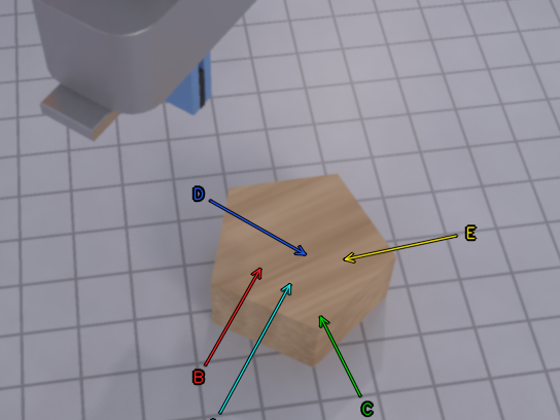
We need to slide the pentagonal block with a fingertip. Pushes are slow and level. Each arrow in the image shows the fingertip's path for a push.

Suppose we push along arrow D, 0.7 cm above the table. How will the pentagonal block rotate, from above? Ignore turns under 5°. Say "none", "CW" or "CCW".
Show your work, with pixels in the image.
The push goes from (210, 200) to (304, 254).
In the image, it goes mostly right.
The center of mass is at (296, 265). Projected to the push's height, it's at (295, 277).
The push's line passes above the center of mass.
Pushing right, above the center of mass, turns it clockwise.
Answer: CW
